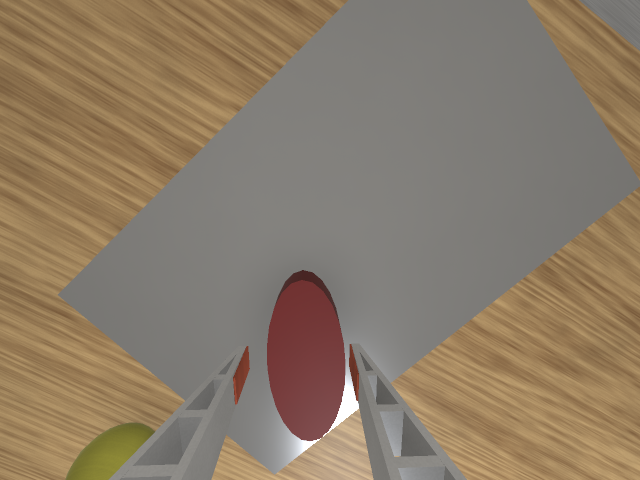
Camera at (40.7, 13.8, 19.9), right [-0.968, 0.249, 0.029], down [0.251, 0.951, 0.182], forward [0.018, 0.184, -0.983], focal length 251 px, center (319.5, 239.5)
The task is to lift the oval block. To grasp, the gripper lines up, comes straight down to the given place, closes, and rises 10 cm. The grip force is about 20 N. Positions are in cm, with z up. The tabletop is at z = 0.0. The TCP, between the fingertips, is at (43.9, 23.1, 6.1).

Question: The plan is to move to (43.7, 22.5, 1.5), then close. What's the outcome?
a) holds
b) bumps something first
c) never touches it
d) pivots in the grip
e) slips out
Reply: a

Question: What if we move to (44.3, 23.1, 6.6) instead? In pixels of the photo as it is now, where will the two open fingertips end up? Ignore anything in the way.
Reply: (241, 364) and (344, 361)

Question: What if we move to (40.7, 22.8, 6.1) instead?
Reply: (298, 340) and (399, 338)
